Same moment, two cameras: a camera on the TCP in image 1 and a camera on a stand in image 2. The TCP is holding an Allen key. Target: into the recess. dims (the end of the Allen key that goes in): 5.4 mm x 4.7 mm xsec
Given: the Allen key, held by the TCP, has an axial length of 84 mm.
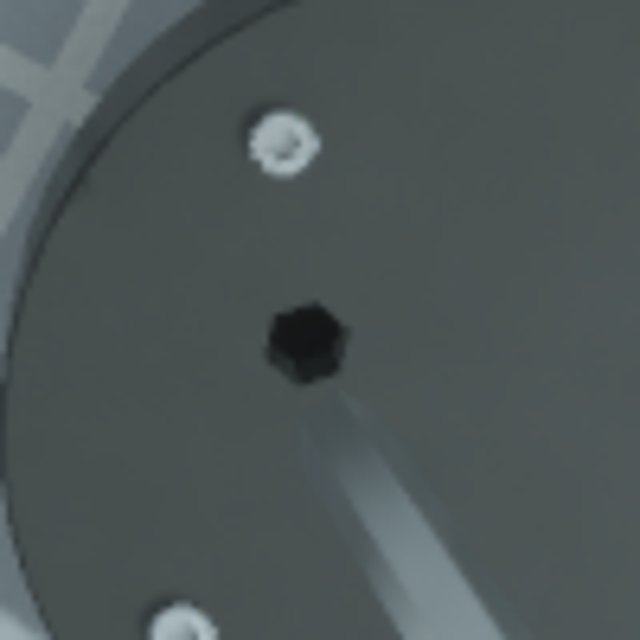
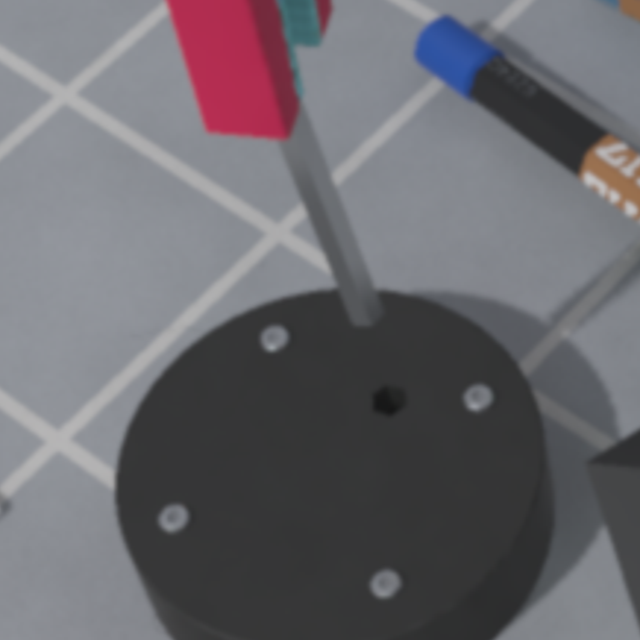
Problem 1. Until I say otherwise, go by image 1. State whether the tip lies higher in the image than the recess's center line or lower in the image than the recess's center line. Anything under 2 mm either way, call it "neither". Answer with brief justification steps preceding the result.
Tip at [336, 434], recess at [307, 344]
Gap along the axis ≈ 23.1 mm
Pushed straight in, it lands at [317, 340]
Its miss has a component of 4.0 px toward the top of the picture
Scale that way ≈ 15.26 px/mm
Offset = 4.0 / 15.26 = 0.3 mm
=> neither

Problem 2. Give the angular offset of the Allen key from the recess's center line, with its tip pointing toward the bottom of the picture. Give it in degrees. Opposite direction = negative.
-1

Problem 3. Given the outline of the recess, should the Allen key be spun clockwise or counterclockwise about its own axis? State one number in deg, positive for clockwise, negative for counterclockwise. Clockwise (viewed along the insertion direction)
12
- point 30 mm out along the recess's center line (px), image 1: [331, 471]
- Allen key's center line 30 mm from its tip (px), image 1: [440, 596]
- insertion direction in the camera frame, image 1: [-0.07, -0.30, 0.95]
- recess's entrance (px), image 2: [389, 400]
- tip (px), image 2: [366, 312]
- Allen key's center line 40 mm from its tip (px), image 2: [305, 159]
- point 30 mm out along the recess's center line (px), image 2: [357, 278]
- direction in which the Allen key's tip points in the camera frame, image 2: [0.07, 0.47, 0.88]
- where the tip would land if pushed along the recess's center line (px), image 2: [390, 404]
